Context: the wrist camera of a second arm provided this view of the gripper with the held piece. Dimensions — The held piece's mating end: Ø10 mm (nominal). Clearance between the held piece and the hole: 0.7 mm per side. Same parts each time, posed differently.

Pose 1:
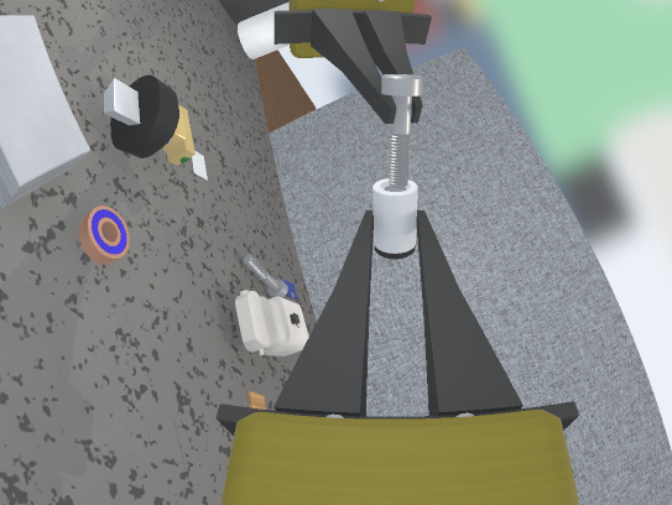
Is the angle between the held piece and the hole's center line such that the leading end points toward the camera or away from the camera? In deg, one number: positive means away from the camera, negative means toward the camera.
-2
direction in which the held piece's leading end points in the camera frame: [-0.03, 0.89, 0.46]
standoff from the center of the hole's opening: 0.3 mm

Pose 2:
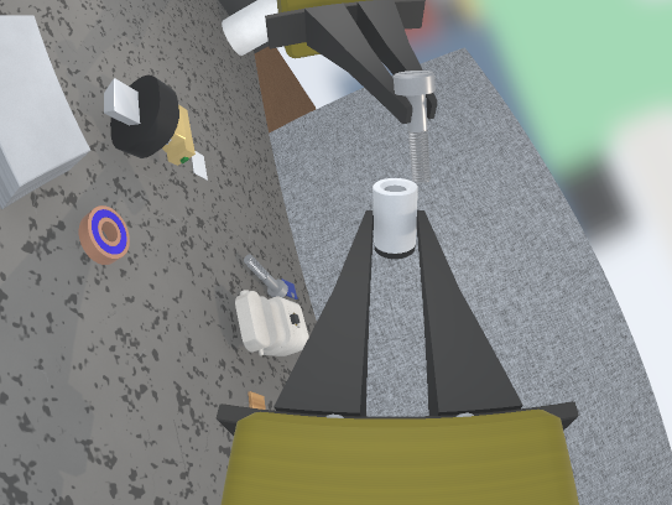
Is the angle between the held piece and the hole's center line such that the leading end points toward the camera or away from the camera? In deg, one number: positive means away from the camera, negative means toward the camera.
4
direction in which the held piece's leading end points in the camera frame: [0.09, 0.84, 0.53]
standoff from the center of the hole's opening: 2.0 mm

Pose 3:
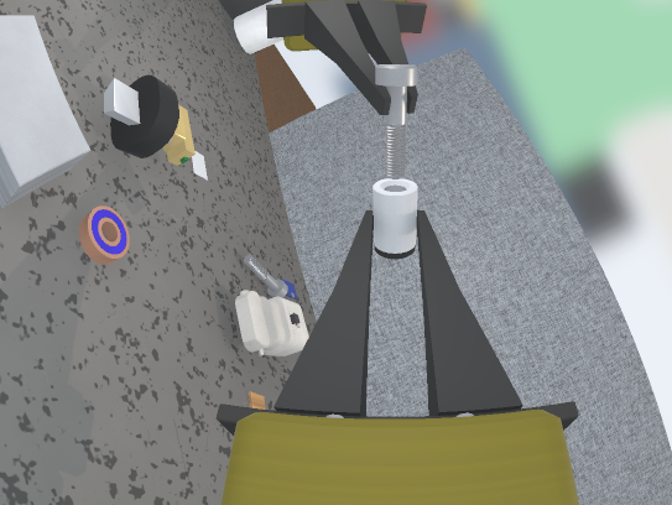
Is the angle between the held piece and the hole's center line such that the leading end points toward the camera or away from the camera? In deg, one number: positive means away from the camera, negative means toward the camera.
0
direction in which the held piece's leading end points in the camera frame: [-0.01, 0.88, 0.48]
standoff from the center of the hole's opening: 5.3 mm

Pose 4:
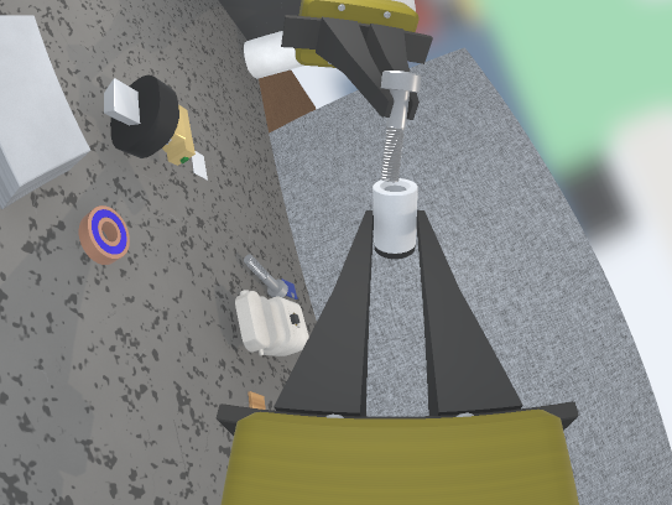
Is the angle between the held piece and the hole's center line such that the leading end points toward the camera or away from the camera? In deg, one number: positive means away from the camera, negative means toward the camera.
-9
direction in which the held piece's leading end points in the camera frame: [-0.11, 0.94, 0.33]
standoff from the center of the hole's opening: 1.8 mm

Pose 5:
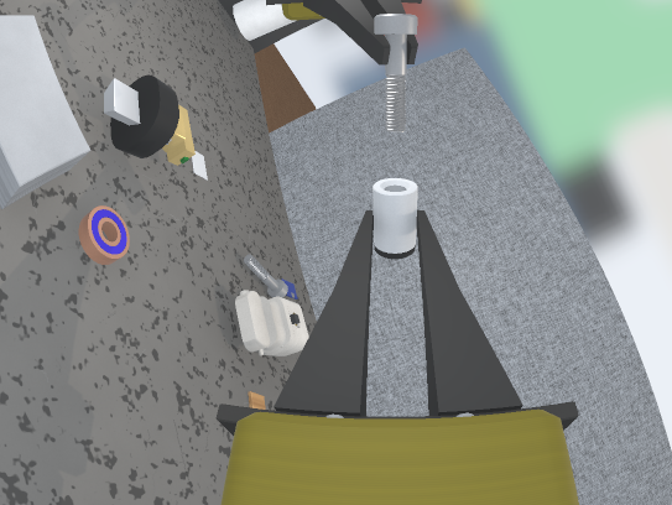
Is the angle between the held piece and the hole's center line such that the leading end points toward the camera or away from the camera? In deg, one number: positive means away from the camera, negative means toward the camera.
0
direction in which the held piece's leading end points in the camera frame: [0.00, 0.88, 0.48]
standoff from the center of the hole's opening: 28.6 mm
